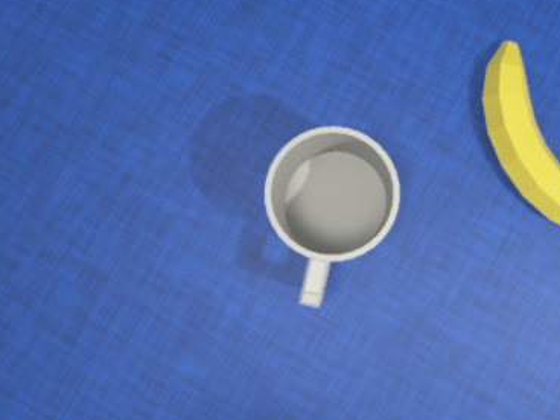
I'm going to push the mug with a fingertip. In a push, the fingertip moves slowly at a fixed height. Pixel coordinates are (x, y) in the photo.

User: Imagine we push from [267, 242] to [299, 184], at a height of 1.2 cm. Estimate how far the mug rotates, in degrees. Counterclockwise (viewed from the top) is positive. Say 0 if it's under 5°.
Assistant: -29
